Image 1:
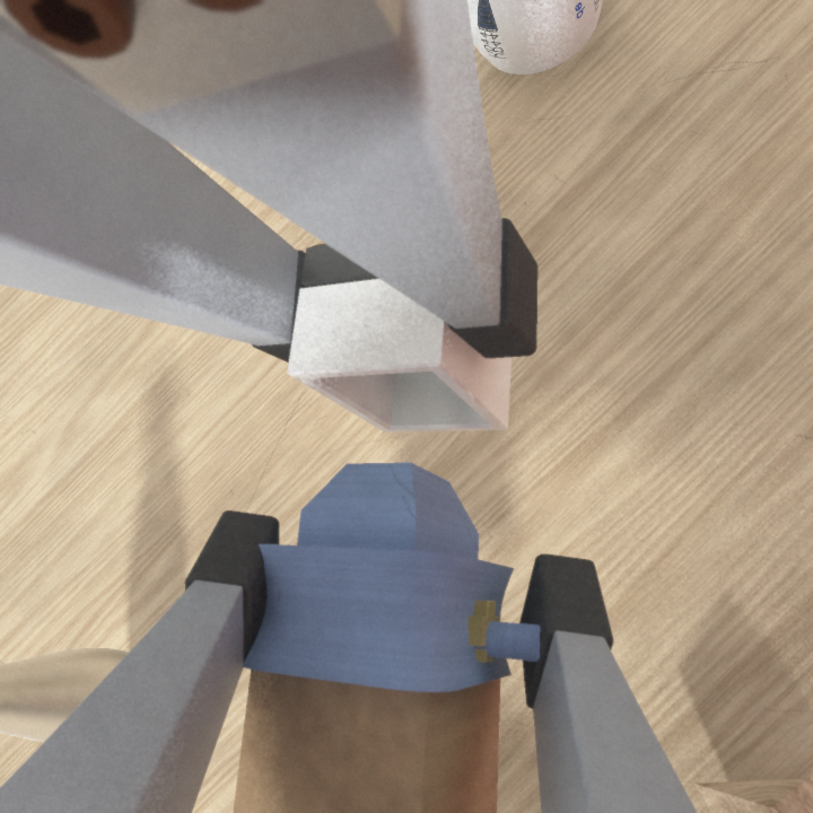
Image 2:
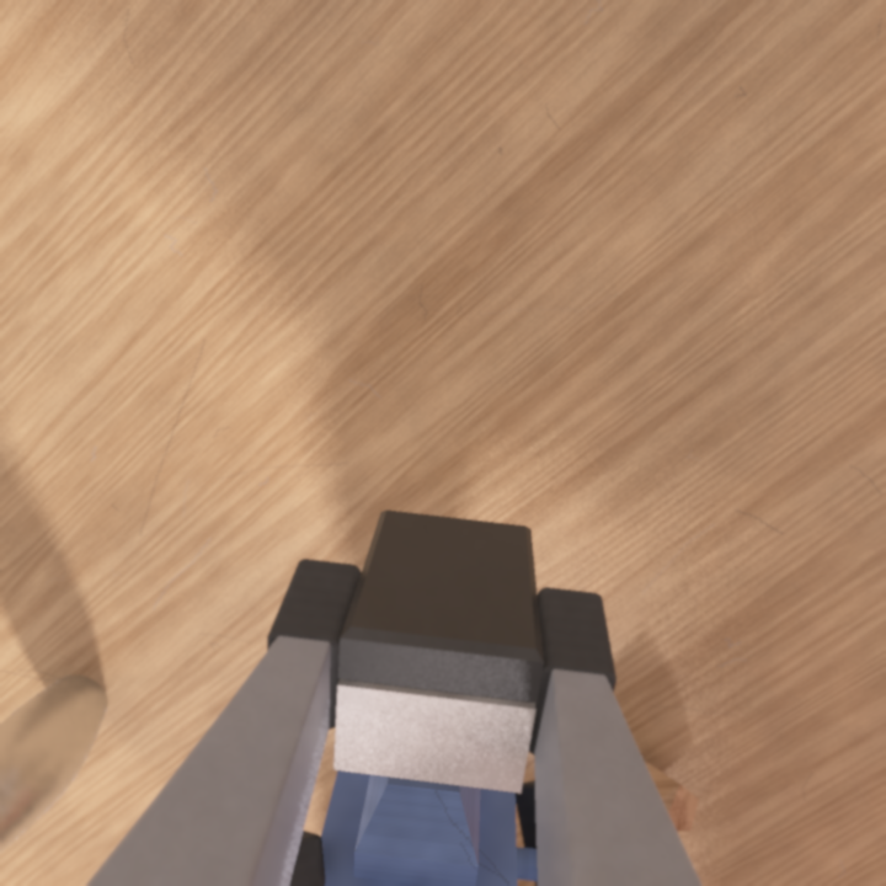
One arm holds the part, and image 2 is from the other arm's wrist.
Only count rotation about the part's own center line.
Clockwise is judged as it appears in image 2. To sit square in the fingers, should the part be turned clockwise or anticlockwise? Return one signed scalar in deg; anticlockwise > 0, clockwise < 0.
25

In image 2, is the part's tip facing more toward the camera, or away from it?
Toward

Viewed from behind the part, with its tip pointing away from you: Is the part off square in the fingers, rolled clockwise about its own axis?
No

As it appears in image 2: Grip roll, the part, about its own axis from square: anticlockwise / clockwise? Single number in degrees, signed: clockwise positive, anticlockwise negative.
25
